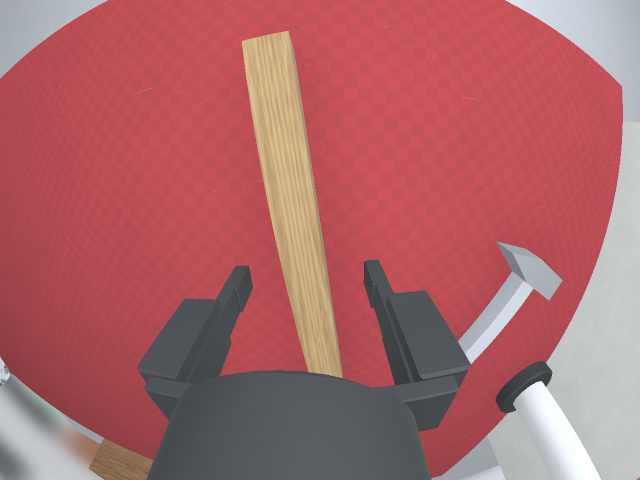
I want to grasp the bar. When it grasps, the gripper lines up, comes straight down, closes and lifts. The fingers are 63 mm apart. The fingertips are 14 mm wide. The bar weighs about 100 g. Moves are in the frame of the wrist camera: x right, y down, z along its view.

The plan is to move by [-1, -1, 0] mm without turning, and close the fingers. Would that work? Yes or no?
Yes

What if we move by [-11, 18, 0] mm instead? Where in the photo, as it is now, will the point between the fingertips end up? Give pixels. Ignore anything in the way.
[287, 306]

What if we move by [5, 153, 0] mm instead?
[316, 468]

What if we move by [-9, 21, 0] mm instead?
[291, 310]

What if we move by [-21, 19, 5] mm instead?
[271, 304]
